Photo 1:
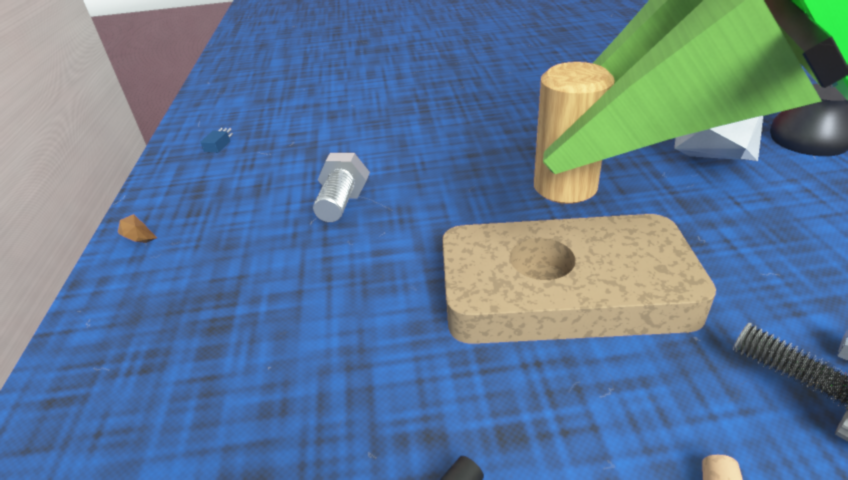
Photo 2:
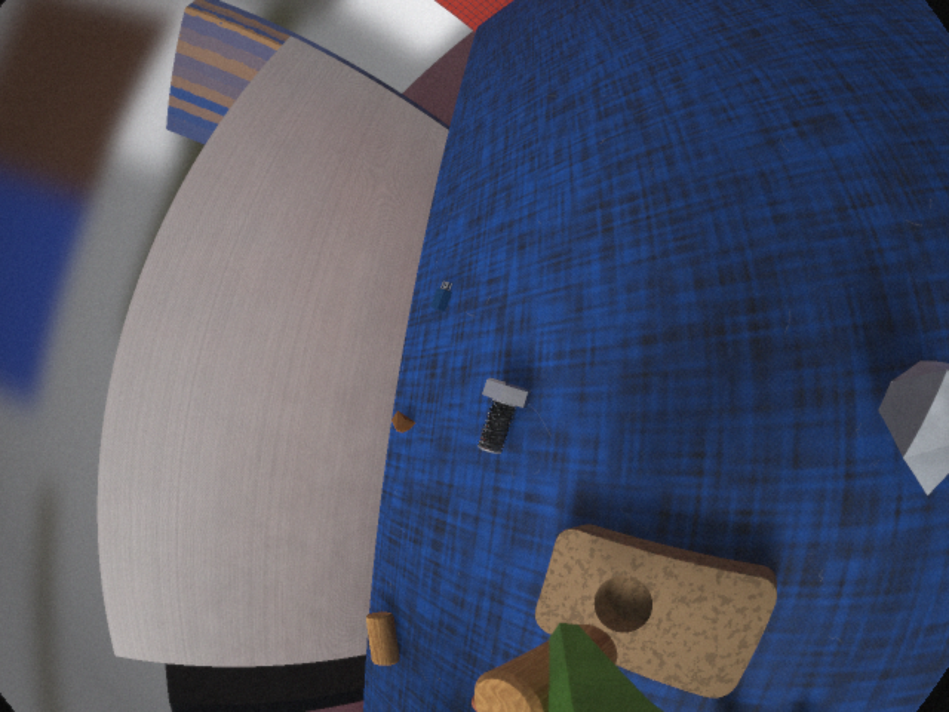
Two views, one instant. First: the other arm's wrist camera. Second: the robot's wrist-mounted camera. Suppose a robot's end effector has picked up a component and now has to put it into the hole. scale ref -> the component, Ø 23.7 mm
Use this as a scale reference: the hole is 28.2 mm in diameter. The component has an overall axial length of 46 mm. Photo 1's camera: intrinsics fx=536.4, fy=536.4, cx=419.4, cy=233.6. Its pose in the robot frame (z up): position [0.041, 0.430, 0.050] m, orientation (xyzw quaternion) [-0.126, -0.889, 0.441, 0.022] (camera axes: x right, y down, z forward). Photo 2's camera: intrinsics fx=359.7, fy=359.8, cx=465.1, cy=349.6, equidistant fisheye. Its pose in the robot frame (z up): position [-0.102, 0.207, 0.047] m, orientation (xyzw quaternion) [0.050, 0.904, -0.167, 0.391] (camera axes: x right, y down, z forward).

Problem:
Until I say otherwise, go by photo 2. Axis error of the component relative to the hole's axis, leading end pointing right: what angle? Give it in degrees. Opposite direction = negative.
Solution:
0
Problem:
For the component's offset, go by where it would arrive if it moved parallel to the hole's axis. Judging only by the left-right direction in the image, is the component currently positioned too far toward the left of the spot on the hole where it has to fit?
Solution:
No
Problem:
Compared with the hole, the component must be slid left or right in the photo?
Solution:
Left
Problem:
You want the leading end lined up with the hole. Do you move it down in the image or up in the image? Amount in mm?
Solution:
6 mm up
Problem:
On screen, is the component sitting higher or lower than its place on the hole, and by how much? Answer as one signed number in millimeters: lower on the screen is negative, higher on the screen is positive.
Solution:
-6 mm
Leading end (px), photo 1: [564, 189]
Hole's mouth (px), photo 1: [542, 258]
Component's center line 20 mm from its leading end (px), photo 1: [570, 142]
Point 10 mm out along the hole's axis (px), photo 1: [543, 240]
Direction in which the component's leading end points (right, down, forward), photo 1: [0.07, 0.79, 0.61]
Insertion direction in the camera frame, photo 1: [0.07, 0.79, 0.61]
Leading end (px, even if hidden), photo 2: [589, 651]
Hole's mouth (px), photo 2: [622, 604]
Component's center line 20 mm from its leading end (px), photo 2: [557, 673]
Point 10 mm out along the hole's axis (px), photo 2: [613, 612]
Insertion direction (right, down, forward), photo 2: [0.72, 0.26, 0.64]
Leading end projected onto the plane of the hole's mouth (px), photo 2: [629, 616]
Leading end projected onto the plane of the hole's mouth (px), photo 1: [556, 263]
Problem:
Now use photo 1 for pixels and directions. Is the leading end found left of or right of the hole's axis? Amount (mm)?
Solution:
6 mm right
